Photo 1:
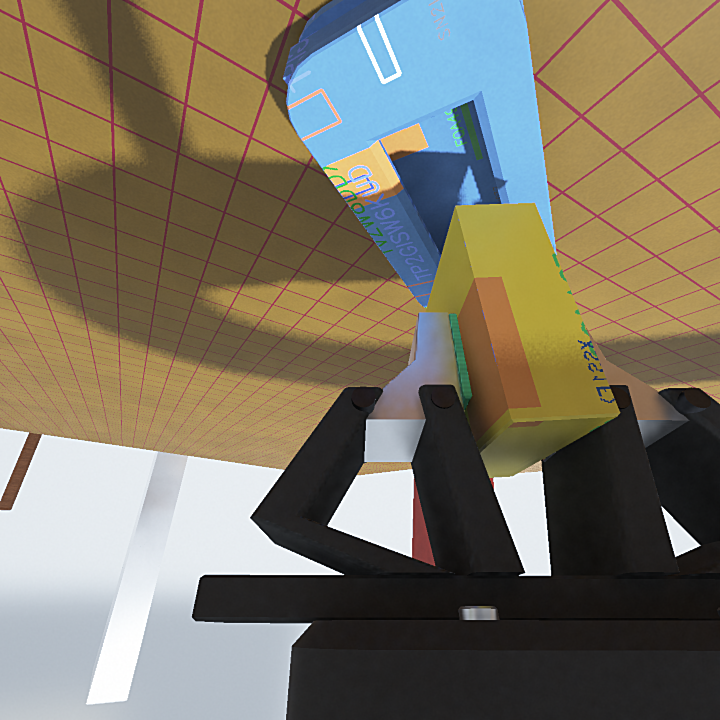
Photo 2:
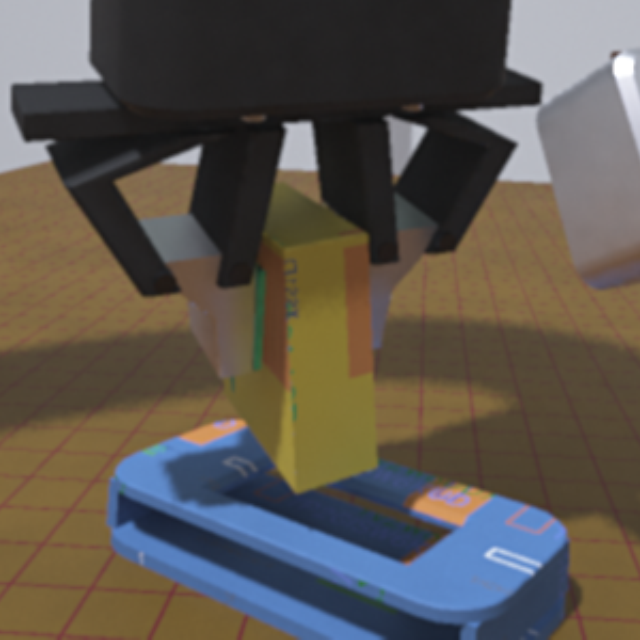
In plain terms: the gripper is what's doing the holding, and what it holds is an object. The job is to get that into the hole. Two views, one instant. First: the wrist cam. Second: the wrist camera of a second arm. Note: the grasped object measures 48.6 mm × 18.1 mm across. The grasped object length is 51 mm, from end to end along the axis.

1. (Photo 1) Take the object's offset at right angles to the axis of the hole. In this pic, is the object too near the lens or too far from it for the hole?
Too far
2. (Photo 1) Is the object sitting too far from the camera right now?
Yes
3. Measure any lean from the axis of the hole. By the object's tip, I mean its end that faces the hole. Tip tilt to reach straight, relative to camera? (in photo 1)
3° toward the camera.
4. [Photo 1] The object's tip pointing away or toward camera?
away
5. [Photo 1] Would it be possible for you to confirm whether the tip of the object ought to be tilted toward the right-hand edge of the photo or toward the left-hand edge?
It ought to be tilted toward the right-hand edge.
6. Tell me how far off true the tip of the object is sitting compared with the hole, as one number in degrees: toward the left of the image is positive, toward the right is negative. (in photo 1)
9°
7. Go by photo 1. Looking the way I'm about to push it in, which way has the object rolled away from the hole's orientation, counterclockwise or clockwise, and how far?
Clockwise, 29°.
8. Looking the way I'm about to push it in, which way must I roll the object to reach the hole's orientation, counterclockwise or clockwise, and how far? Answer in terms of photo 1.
Counterclockwise, 29°.
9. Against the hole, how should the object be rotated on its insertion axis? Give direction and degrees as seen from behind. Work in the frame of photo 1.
Anticlockwise 29°
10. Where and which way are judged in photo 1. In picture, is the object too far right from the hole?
Yes
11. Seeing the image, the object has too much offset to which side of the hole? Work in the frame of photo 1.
The right
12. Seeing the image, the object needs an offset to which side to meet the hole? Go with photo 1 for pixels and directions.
The left
